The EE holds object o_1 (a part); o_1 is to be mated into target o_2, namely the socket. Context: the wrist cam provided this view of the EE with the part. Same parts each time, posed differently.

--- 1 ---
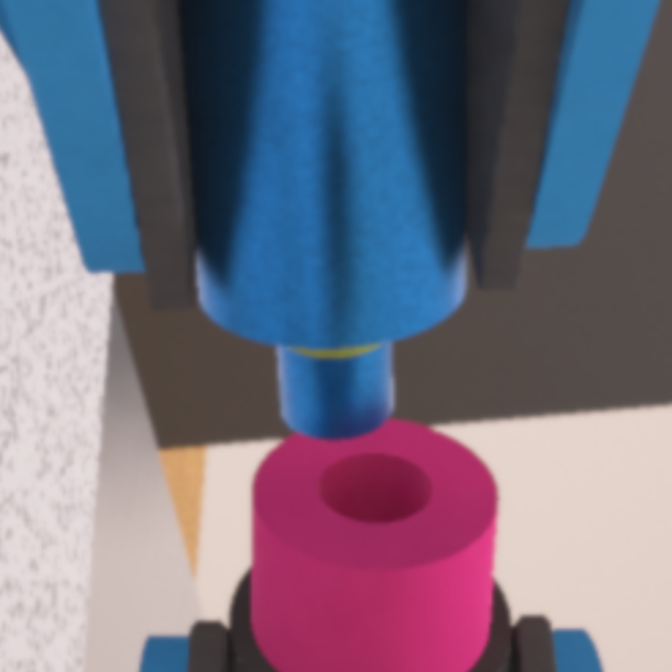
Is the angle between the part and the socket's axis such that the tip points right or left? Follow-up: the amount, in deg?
Right, 2.9°
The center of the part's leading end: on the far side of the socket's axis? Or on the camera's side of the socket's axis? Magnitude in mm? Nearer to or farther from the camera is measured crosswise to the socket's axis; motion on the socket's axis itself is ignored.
0 mm
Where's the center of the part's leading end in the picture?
(337, 410)

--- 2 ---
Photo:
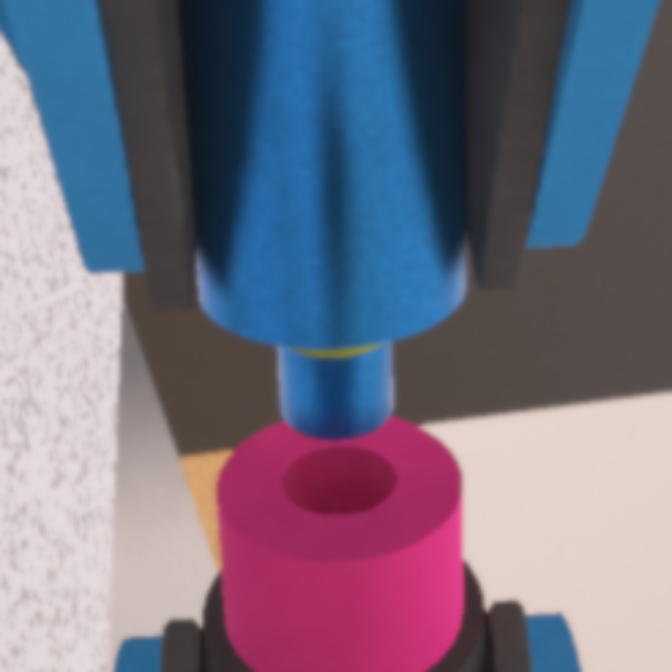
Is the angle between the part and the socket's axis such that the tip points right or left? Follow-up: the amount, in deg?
0.0°
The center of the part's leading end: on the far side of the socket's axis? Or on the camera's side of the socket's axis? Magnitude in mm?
0 mm
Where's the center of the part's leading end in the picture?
(337, 410)

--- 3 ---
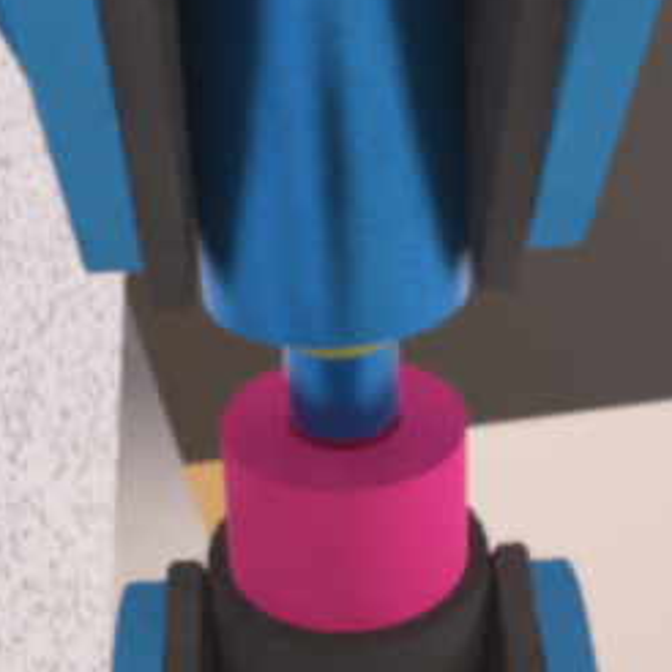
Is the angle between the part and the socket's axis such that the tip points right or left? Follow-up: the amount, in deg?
Right, 1.3°
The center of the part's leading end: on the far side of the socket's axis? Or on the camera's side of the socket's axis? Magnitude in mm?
Camera's side, 1 mm
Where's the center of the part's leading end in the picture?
(344, 409)

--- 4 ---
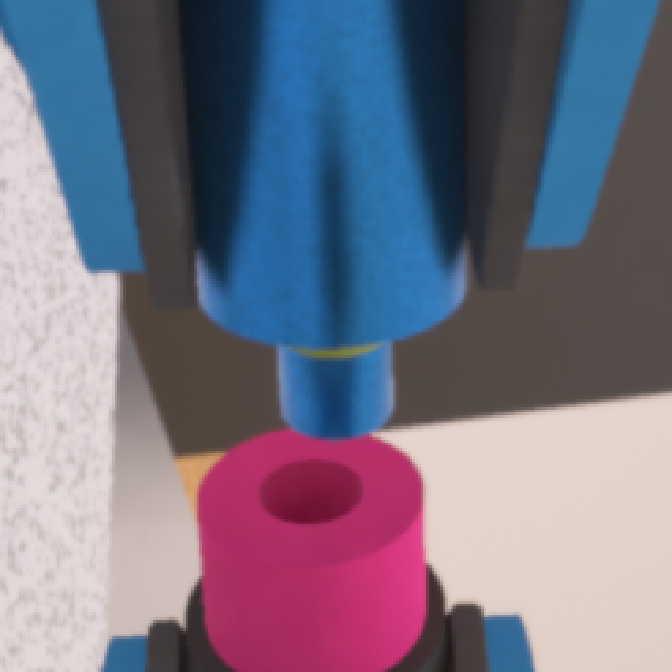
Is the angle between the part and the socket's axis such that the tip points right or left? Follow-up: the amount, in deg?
0.0°
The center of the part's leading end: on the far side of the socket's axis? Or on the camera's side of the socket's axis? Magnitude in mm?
Camera's side, 5 mm
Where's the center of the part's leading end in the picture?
(337, 410)

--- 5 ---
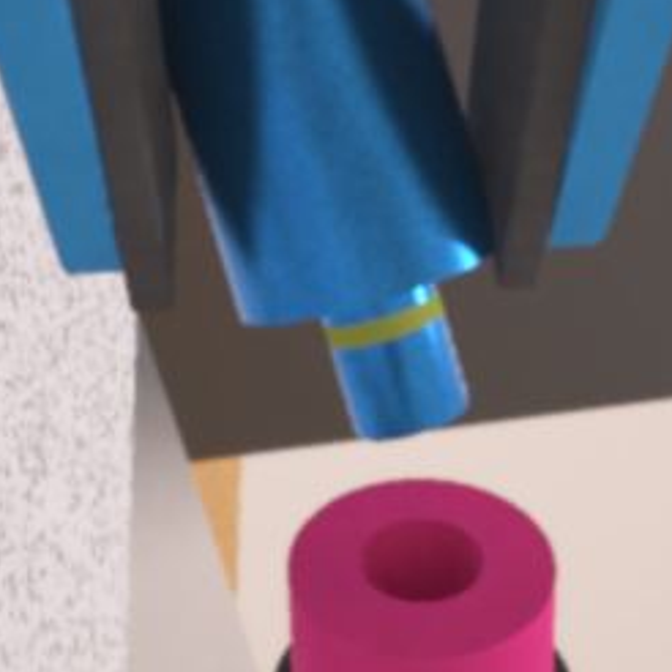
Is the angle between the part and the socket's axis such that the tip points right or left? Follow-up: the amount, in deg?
Right, 15.9°
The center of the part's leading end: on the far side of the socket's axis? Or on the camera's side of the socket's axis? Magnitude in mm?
Far side, 3 mm
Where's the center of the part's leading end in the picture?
(413, 418)

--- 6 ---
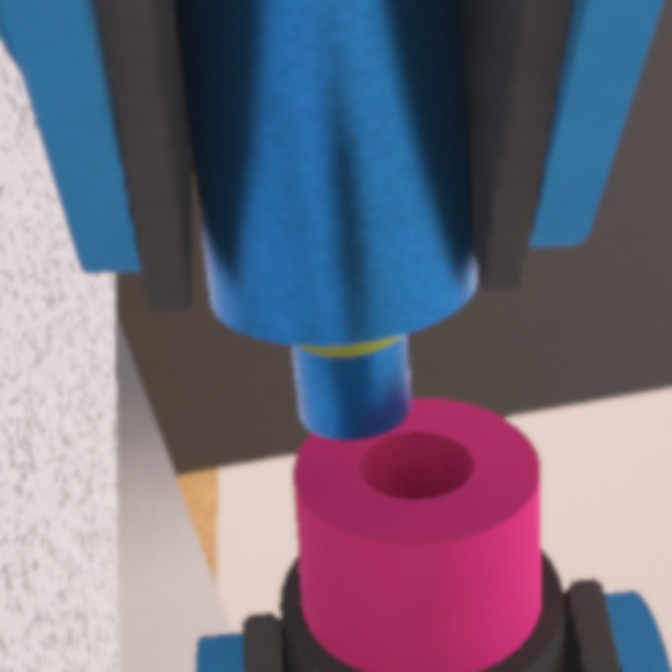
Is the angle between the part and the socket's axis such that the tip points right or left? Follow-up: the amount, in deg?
Right, 1.8°
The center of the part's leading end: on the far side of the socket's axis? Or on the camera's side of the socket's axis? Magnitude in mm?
0 mm
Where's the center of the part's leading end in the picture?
(355, 411)

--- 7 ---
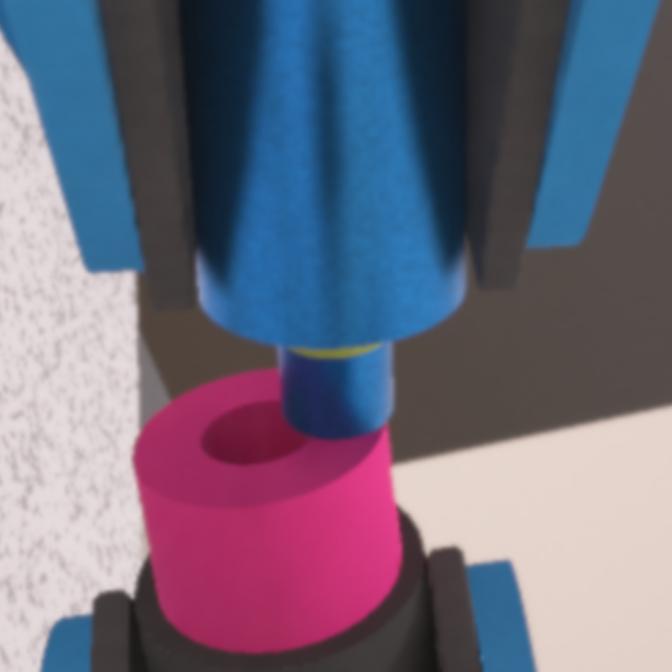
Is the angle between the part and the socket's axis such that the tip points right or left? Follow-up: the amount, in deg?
Left, 4.9°
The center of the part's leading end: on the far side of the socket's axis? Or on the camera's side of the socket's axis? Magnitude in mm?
0 mm
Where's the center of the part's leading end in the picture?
(337, 410)

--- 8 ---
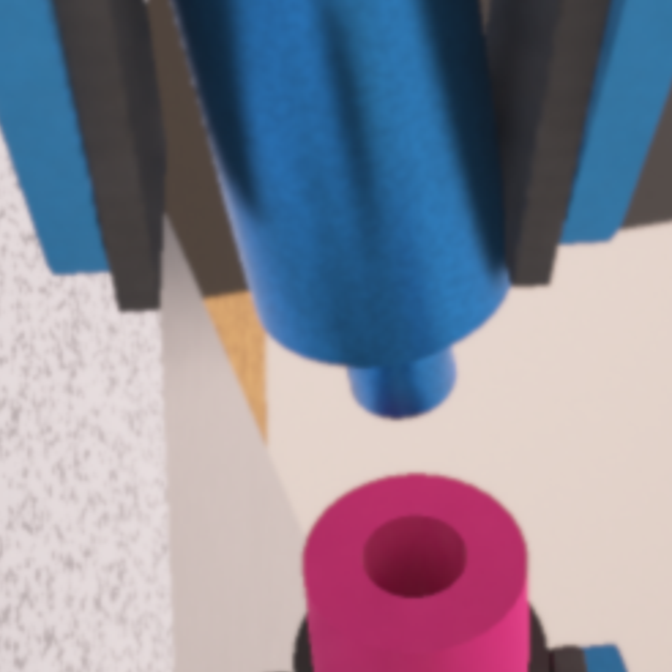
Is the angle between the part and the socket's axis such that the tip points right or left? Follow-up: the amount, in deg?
Right, 5.9°
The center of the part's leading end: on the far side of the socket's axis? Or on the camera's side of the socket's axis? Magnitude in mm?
Far side, 1 mm
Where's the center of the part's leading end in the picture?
(404, 382)
